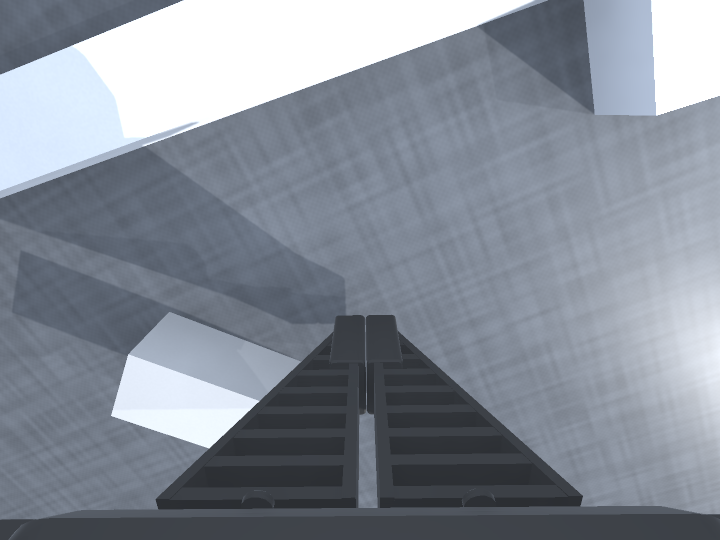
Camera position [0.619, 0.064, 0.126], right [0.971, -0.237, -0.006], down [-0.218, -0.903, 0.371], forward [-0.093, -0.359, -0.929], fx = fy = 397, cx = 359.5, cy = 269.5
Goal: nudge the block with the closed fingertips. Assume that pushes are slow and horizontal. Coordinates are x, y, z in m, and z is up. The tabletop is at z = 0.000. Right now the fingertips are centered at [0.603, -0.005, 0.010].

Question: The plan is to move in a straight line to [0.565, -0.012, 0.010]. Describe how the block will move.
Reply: It slides, and turns clockwise by about 30° (seen from above).
